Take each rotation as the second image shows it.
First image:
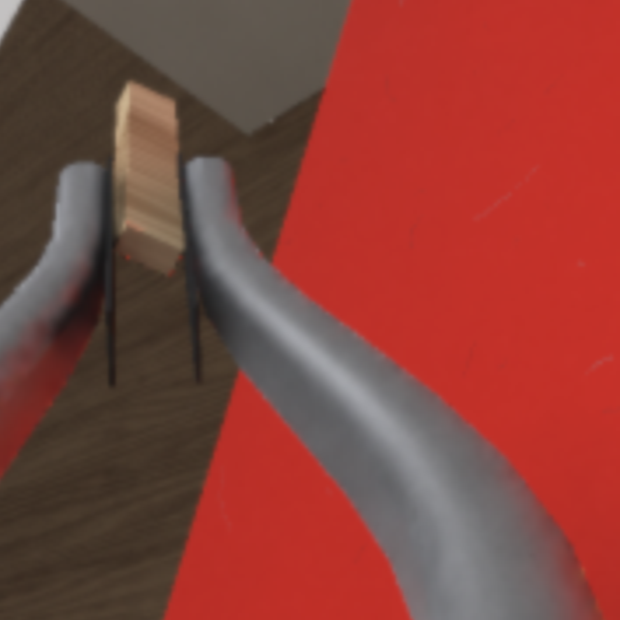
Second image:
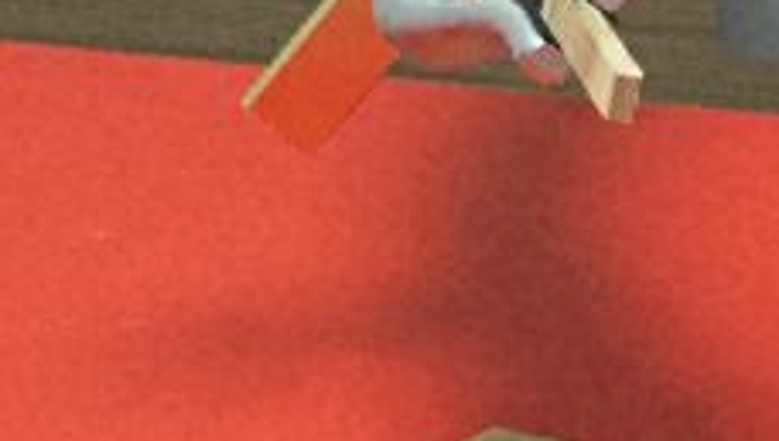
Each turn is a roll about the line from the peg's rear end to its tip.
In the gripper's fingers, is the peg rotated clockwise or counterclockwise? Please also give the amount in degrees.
counterclockwise, 28.6°
